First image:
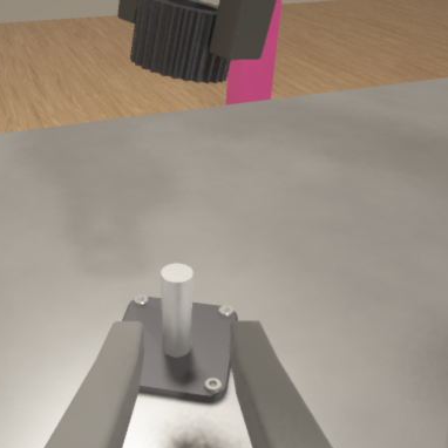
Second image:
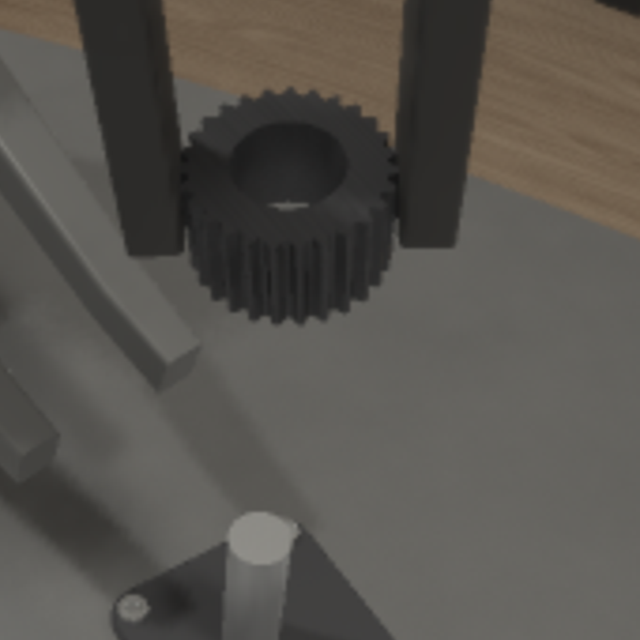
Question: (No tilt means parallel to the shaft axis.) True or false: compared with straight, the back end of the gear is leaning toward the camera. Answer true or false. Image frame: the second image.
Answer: true
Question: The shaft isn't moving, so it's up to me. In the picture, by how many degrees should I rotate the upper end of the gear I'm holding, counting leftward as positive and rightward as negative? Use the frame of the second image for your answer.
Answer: -5°
